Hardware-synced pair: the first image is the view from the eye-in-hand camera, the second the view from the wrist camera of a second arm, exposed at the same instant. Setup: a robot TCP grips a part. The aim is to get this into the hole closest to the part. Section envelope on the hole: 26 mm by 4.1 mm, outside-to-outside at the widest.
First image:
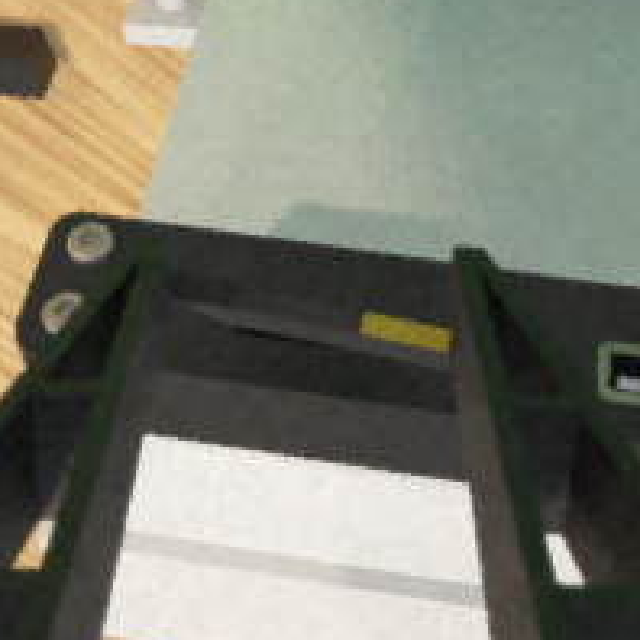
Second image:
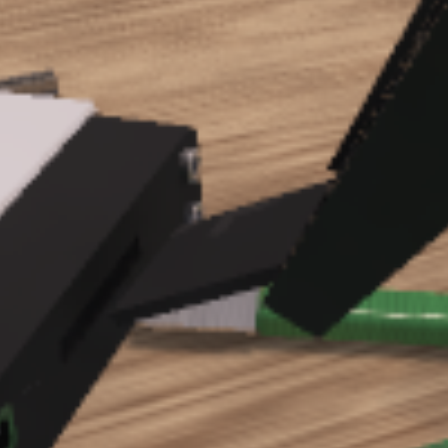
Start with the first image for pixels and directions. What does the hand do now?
Tilt the part's back end 5.0° right and 26.5° to the far side, pivoting on its leading end. Roll it 4.7° counterclockwise, as seen from its back end. Move the part 1.8 mm right and 4.1 mm to the far side. Then push it straight in.
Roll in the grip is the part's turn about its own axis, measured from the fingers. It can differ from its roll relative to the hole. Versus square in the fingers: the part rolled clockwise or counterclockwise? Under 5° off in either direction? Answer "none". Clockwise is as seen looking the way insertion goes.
clockwise
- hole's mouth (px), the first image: (355, 334)
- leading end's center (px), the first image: (338, 336)
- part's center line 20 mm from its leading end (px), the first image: (317, 321)
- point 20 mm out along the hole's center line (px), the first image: (362, 230)
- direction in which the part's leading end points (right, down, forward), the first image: [0.10, 0.25, 0.96]
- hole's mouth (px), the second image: (102, 297)
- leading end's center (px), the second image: (149, 273)
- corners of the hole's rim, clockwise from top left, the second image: (138, 233), (140, 257), (62, 368), (58, 342)
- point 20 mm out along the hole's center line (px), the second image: (244, 325)
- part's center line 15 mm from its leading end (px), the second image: (246, 244)
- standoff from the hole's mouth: 6.5 mm
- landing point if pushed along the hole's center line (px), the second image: (103, 265)
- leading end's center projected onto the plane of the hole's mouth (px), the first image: (337, 366)
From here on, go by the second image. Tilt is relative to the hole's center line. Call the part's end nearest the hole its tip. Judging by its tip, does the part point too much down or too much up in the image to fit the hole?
down
